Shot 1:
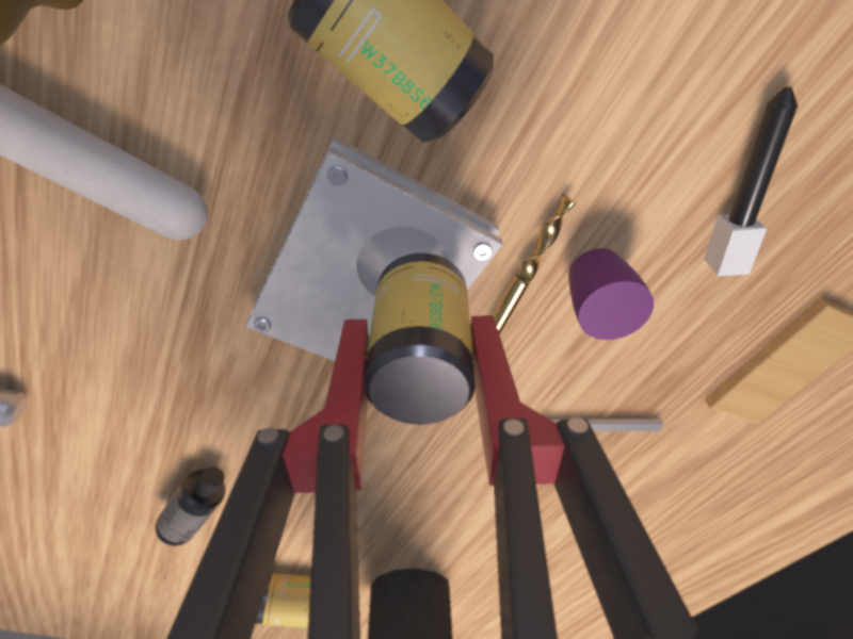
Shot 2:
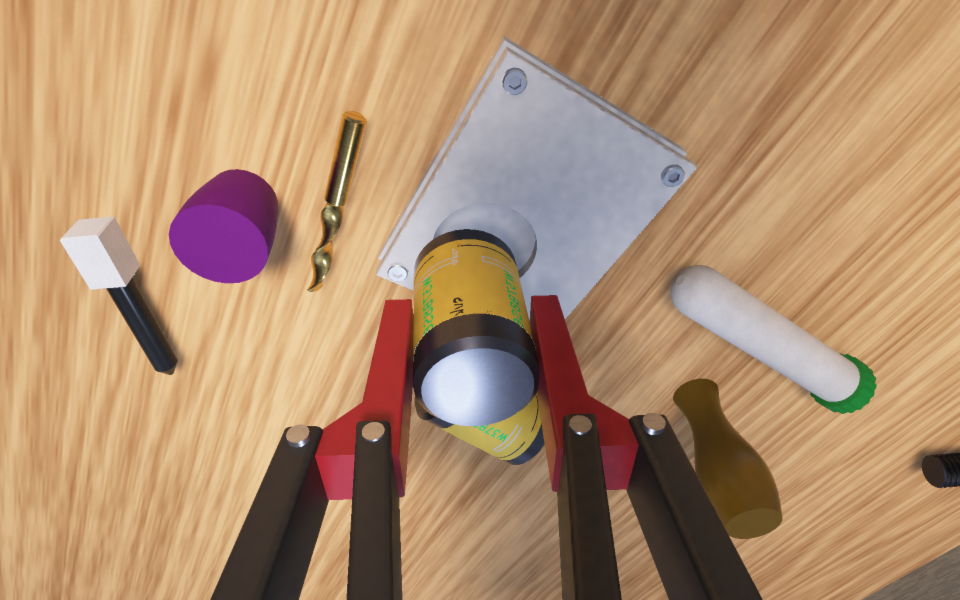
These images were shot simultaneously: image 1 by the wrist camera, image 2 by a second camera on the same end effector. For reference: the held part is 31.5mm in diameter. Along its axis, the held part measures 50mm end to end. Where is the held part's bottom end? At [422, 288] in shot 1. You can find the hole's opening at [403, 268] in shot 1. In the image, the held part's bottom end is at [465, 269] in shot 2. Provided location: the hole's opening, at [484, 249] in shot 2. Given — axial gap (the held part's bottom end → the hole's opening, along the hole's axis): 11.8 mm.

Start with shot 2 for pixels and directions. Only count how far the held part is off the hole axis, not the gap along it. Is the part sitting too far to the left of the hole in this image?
Yes
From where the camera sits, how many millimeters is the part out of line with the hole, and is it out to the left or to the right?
6.6 mm, to the left
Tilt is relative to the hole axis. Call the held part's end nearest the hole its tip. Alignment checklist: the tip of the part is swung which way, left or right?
left
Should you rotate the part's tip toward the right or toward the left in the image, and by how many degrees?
Toward the right, 2°
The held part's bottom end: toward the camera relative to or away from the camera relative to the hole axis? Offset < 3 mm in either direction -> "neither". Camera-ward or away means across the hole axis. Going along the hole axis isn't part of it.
neither
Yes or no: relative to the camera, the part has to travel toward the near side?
No
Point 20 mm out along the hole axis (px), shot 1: [402, 300]
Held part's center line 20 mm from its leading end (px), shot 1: [420, 324]
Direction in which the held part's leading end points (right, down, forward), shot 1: [0.01, -0.63, 0.78]
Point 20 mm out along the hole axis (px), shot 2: [488, 286]
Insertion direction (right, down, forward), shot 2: [-0.05, -0.63, 0.78]
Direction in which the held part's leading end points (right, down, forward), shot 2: [-0.08, -0.63, 0.78]
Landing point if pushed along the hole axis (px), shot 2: [463, 247]
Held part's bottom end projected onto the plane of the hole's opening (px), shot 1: [421, 269]
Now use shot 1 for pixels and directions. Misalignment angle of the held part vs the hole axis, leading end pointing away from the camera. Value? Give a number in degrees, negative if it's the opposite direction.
0
